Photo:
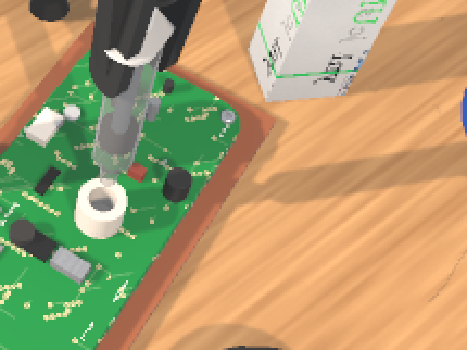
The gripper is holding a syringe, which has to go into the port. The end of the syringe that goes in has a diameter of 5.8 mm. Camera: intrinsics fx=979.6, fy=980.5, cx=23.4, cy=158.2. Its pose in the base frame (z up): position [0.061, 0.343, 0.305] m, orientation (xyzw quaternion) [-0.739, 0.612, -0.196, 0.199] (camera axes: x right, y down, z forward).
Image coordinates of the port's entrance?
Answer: (102, 199)

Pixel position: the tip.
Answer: (107, 179)

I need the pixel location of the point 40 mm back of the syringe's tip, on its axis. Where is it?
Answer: (126, 95)

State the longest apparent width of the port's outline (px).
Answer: 29 px

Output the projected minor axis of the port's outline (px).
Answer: 25 px

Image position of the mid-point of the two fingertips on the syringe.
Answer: (130, 73)

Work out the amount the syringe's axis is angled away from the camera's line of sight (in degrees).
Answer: 32.0°

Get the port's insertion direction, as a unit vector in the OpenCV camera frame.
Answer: [-0.05, 0.54, 0.84]

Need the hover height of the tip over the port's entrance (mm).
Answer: 4 mm

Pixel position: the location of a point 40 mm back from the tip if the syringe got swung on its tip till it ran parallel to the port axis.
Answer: (126, 95)

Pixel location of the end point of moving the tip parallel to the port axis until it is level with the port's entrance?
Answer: (105, 187)

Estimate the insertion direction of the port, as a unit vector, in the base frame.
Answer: [0.00, 0.00, -1.00]

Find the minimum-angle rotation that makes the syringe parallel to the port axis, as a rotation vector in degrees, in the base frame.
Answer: [0, 0, 0]

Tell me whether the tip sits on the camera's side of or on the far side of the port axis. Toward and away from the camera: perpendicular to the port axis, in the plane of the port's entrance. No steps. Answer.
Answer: Far side

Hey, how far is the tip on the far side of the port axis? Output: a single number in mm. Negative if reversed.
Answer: +4

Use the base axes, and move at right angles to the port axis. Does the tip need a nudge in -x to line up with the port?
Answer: Yes

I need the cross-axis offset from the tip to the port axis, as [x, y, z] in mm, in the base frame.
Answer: [-3.9, 0.4, 0.0]
